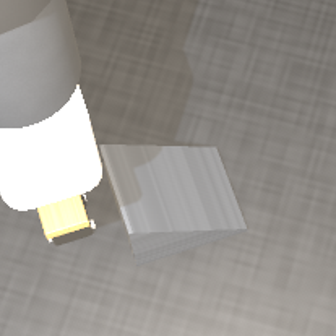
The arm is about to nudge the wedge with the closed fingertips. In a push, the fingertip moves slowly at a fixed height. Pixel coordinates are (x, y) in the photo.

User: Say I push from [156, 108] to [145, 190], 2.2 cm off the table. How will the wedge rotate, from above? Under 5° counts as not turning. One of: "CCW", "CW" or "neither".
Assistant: CCW

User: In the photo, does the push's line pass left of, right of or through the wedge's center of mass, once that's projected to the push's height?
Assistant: Left of it

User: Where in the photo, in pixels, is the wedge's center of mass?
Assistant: [159, 200]
